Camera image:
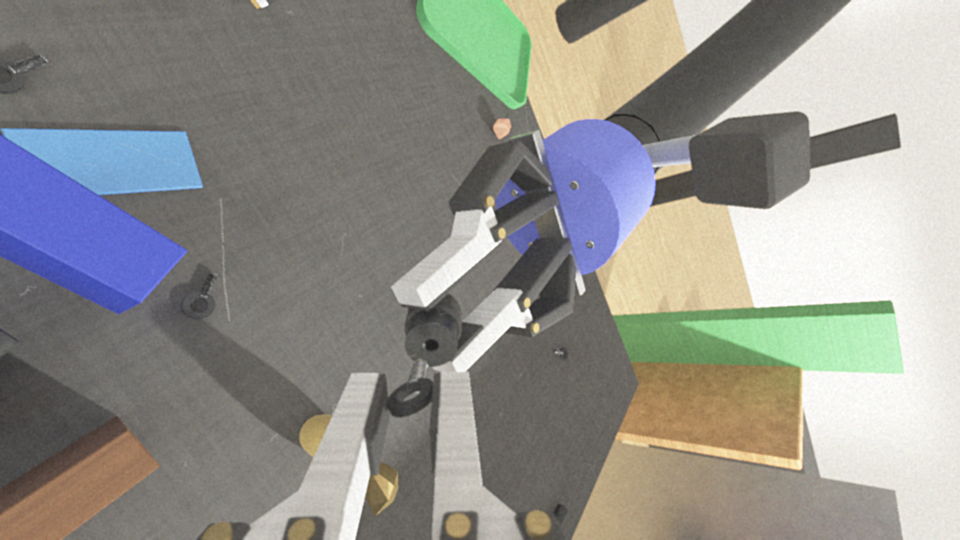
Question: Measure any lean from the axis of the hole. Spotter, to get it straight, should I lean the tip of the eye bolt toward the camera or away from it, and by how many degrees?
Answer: Toward the camera, 7°
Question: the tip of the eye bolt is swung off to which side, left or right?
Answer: right
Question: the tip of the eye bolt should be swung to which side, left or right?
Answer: left
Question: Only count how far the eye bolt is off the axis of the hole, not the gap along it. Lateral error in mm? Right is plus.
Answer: -3.0 mm
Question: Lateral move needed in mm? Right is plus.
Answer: 3.0 mm
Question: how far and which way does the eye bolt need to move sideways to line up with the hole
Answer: 3.0 mm right
